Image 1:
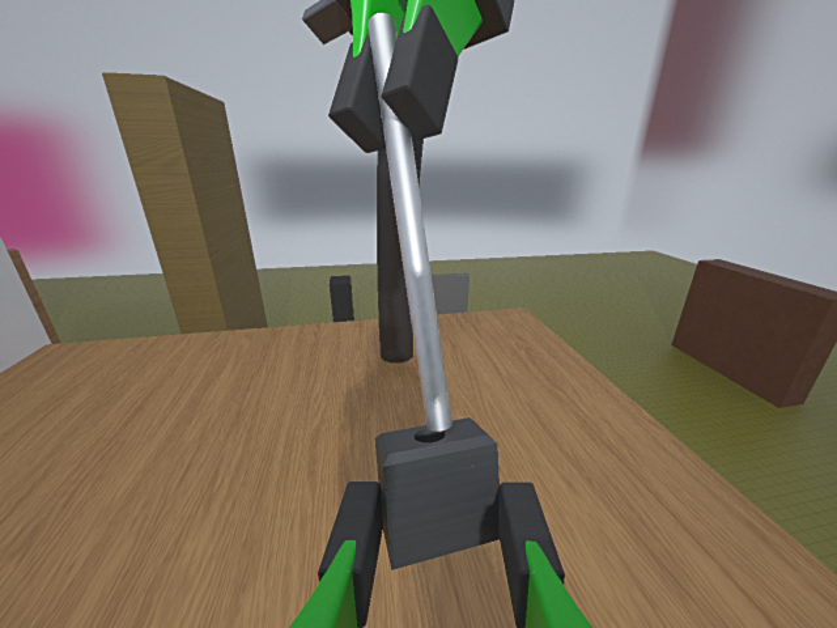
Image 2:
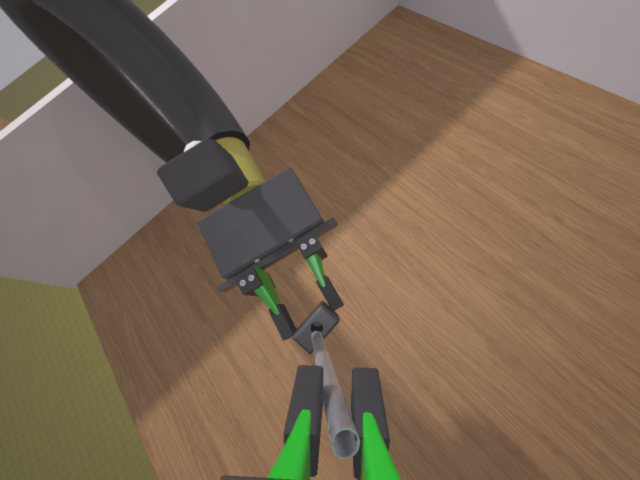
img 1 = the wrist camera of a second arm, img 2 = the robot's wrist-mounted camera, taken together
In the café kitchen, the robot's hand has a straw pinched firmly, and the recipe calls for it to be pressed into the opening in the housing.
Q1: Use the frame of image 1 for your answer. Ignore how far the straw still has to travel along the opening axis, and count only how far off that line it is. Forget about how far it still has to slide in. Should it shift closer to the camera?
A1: Yes
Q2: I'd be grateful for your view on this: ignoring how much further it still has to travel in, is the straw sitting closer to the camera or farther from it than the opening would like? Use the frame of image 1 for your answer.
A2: farther
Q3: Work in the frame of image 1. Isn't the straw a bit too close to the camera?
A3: No
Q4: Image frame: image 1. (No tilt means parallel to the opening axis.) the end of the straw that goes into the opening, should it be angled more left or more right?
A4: left
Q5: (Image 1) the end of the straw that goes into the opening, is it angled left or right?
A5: right
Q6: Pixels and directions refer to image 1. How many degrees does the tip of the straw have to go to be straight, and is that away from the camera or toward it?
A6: 3°, away from the camera
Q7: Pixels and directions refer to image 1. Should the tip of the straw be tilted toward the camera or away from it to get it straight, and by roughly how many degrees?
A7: Away from the camera, 3°
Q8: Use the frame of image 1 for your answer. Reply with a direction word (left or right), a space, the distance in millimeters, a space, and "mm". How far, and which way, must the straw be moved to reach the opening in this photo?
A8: left 3.4 mm
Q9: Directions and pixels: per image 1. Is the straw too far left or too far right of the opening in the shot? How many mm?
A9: Right, 3.4 mm
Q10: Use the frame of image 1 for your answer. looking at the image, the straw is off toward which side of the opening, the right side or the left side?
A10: the right side
